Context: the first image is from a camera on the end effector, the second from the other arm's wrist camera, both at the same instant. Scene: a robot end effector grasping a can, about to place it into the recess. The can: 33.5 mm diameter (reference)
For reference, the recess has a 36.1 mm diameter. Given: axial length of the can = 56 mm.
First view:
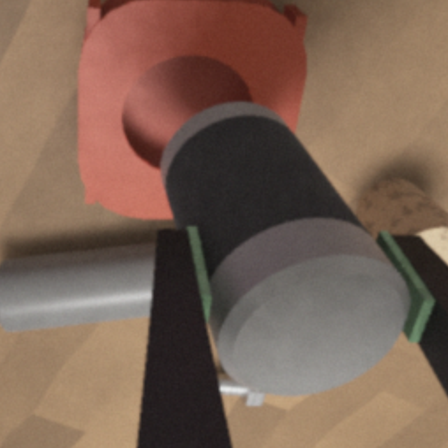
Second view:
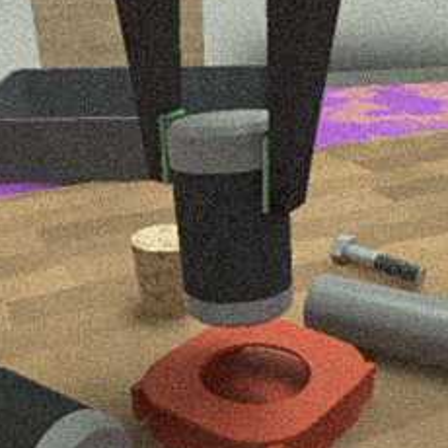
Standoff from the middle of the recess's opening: 19.8 mm
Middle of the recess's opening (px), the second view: (255, 371)
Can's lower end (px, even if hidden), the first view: (226, 159)
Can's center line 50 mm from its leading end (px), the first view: (304, 311)
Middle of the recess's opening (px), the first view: (188, 118)
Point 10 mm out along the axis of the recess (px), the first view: (192, 134)
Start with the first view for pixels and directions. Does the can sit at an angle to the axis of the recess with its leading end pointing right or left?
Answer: Left
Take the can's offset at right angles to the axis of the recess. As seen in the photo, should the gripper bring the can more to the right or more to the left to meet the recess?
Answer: It should bring it more to the left.
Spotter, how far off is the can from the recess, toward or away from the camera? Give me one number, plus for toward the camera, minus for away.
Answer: -4.0 mm
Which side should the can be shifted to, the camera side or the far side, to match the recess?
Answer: The camera side, 4.0 mm.
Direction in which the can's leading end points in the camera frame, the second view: [0.07, 0.87, 0.48]
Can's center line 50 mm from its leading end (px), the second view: (227, 141)
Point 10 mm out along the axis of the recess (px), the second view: (255, 345)
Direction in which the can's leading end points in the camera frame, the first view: [-0.15, -0.53, 0.83]
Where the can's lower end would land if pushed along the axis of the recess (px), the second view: (240, 362)
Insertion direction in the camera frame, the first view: [-0.04, -0.49, 0.87]
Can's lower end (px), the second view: (239, 308)
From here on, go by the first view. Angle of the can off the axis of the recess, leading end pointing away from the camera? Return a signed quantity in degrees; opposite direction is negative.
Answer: -5
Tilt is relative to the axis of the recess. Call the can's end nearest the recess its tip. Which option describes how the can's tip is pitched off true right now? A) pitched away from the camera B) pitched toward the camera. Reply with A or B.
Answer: B
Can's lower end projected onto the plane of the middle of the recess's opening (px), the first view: (213, 124)
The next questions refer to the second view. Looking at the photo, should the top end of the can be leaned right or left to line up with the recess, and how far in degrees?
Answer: Right, 3°
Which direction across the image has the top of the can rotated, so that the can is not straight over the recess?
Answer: Left
